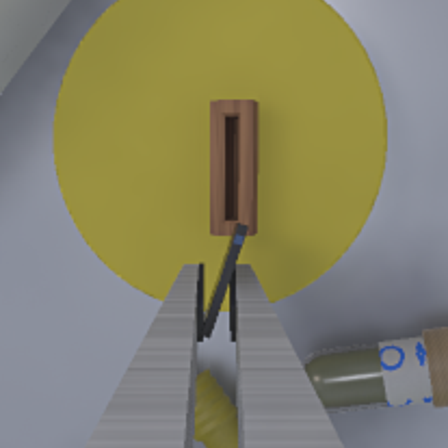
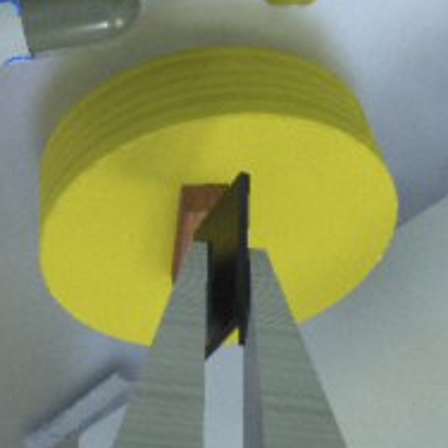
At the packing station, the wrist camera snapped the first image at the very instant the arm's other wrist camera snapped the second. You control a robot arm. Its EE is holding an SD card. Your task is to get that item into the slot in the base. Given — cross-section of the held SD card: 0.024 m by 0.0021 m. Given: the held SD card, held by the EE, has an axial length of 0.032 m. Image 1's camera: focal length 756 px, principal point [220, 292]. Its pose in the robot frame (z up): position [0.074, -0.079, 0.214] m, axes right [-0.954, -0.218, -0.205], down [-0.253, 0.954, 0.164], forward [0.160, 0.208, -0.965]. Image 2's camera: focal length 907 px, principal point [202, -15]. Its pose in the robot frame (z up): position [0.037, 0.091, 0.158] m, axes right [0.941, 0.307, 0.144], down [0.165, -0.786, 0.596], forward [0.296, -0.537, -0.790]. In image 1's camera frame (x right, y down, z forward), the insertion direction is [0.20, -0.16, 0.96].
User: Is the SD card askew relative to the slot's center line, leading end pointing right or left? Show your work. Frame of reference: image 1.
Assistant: Leading end at [223, 270]
30 mm back along its center line: [224, 280]
If it were straight, that would be at [194, 291]
The difference has a component of 29.3 px right
At about 4.79 px/mm, that's 29.3 / 4.79 = 6.1 mm
Its tail end leans asin(6.1 / 30) = 12° that way, so its leading end points left
Answer: Left
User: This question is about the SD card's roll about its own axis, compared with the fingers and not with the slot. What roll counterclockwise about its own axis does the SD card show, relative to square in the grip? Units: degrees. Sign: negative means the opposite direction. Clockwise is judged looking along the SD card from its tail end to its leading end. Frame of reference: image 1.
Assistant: -19
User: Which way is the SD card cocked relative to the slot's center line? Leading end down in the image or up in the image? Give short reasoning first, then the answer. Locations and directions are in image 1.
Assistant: Leading end at [223, 270]
30 mm back along its center line: [224, 280]
If it were straight, that would be at [194, 291]
The difference has a component of 10.7 px up in the image
At about 4.84 px/mm, that's 10.7 / 4.84 = 2.2 mm
Its tail end leans asin(2.2 / 30) = 4° that way, so its leading end points down in the image
Answer: Down
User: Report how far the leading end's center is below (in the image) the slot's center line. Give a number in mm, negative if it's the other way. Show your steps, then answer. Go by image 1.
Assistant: Leading end at [223, 270], slot at [231, 168]
Gap along the axis ≈ 4.9 mm
Pushed straight in, it lands at [227, 268]
Its miss has a component of 99.5 px down in the image
Scale that way ≈ 4.07 px/mm
Offset = 99.5 / 4.07 = 24.4 mm
Answer: 24.4
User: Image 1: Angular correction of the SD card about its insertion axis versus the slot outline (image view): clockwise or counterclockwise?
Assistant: counterclockwise
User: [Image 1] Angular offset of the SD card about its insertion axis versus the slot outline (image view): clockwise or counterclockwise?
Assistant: clockwise
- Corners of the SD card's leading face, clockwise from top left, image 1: [235, 222], [244, 225], [211, 318], [203, 315]
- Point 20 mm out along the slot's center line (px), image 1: [213, 169]
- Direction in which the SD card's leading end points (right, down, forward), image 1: [0.00, -0.09, 1.00]
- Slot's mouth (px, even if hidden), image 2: [202, 257]
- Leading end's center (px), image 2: [220, 203]
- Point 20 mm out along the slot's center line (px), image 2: [216, 336]
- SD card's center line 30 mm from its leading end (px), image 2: [212, 338]
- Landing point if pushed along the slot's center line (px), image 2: [217, 185]
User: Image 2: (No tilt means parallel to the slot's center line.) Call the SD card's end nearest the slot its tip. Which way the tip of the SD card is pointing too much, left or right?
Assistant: It points too much to the right.
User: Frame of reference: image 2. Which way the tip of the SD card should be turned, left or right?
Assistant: It should be turned to the left.
